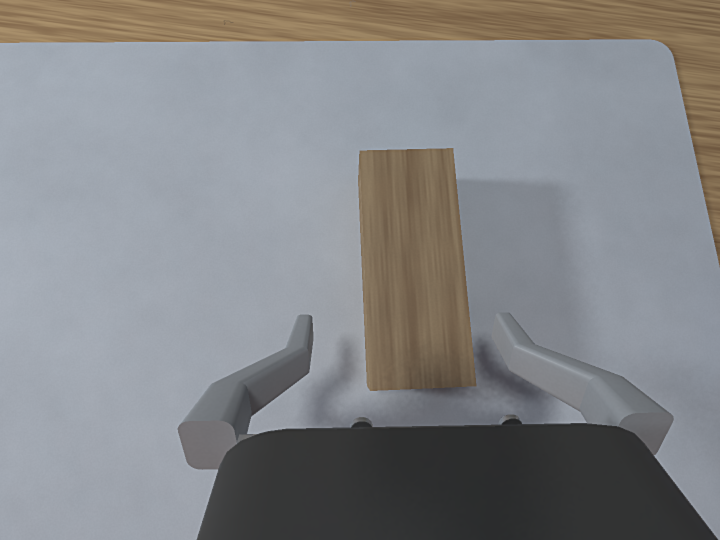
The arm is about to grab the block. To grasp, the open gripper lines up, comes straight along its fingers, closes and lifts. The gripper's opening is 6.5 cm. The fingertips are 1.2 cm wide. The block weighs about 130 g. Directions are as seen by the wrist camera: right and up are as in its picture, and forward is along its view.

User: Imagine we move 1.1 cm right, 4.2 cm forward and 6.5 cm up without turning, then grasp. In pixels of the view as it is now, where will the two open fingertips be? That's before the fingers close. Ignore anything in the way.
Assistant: [346, 173] and [487, 173]

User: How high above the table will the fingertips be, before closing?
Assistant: 5.5 cm

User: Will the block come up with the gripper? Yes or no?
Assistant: No
